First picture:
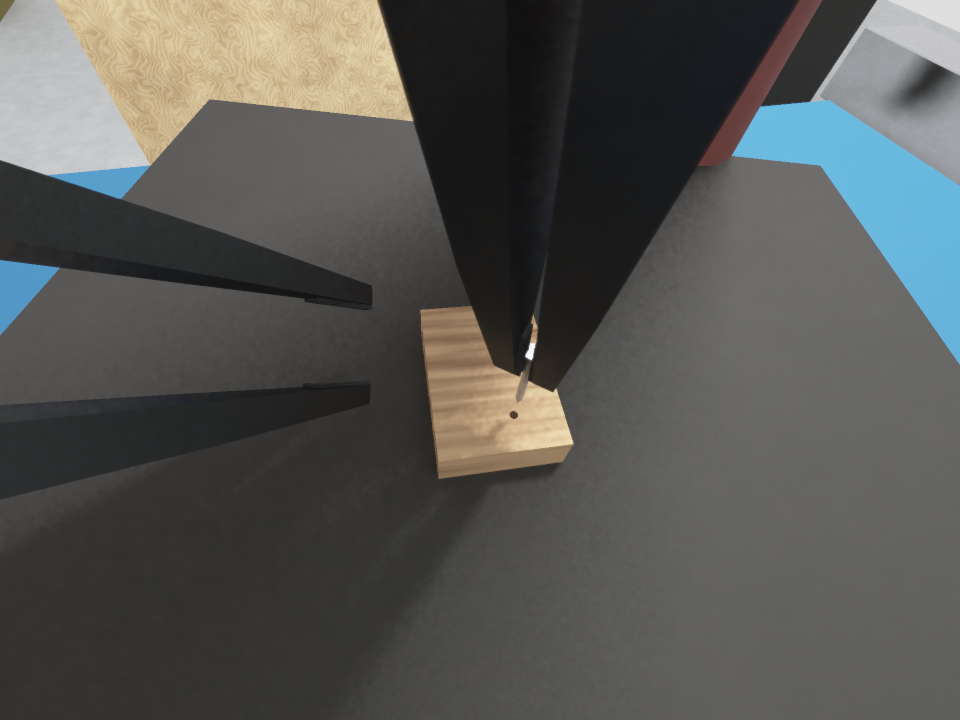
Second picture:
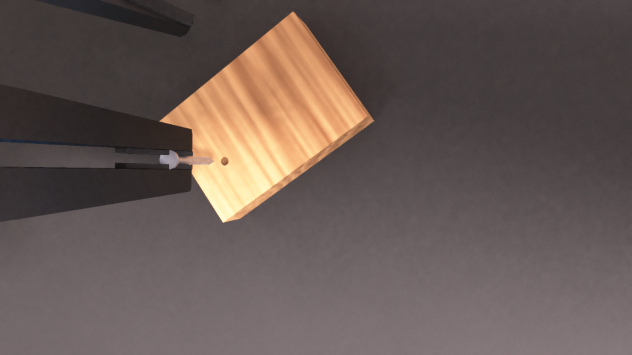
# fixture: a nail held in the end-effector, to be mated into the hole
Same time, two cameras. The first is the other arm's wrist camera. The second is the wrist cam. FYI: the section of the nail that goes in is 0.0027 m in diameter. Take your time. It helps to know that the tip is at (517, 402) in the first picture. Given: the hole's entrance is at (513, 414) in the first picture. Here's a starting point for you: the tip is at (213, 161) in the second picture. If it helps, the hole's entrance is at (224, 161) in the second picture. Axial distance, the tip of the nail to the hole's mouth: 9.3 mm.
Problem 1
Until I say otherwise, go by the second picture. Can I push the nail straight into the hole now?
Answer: Yes. It's lined up and straight, so push it straight in.
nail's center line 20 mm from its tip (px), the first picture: (527, 371)
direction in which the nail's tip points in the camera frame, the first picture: [-0.08, 0.57, 0.82]
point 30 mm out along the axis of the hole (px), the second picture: (185, 159)
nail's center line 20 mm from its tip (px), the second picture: (185, 160)
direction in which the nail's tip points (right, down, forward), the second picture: [0.25, -0.02, 0.97]
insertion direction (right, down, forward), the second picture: [0.25, -0.01, 0.97]
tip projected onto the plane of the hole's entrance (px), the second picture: (224, 161)
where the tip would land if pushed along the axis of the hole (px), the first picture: (513, 415)
